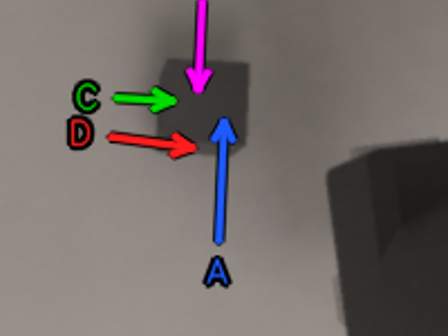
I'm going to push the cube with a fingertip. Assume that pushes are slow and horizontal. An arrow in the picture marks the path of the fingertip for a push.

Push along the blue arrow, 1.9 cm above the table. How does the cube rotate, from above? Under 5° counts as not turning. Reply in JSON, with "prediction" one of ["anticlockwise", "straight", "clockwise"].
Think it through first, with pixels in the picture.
The push goes from [218, 240] to [224, 121].
In the picture, it goes mostly up.
The center of mass is at [200, 109].
The push's line passes right of the center of mass.
Pushing up, right of the center of mass, turns it counterclockwise.
Answer: {"prediction": "anticlockwise"}
